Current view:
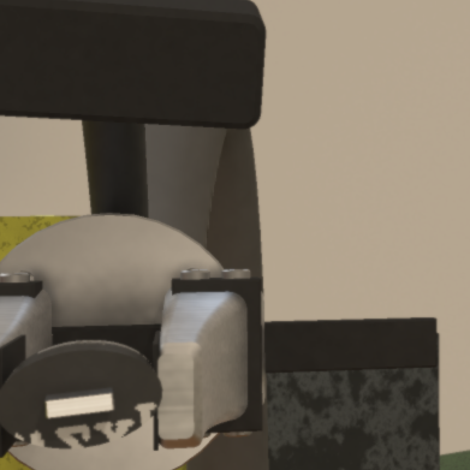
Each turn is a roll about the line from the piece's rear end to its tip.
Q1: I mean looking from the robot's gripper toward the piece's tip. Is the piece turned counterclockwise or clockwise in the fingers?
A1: Clockwise
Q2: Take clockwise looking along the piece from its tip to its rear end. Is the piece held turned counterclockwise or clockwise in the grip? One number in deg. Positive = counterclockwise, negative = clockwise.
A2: 5
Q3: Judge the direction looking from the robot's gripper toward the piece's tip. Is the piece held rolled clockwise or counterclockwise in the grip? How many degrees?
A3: 5° clockwise
